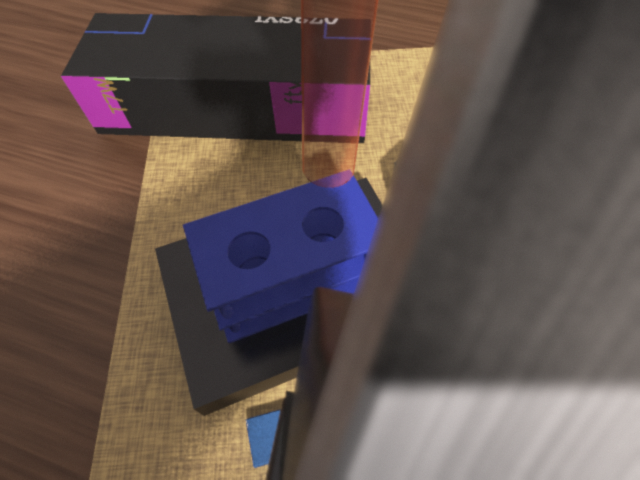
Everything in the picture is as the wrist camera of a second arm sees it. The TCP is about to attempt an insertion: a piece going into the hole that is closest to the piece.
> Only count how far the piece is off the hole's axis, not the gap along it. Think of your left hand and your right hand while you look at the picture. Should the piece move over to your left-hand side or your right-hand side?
It should move over to the left-hand side.
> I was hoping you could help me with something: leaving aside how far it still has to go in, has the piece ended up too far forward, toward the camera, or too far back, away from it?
forward
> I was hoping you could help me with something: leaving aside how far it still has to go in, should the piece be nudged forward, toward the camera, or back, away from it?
back
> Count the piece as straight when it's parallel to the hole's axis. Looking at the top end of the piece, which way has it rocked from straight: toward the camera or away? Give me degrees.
Away from the camera, 2°
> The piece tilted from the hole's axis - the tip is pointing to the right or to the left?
left
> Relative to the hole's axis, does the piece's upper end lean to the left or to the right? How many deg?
right, 3 deg
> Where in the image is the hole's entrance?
(322, 223)
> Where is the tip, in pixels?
(328, 169)
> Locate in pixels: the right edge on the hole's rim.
(343, 223)
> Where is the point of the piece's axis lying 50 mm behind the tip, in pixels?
(337, 32)
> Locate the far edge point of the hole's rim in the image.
(322, 206)
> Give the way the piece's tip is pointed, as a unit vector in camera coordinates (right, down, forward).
[-0.03, 0.55, 0.84]
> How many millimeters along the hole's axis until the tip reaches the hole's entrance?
45 mm
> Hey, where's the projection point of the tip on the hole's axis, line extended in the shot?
(321, 155)
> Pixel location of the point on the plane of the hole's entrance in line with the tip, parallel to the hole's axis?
(328, 236)
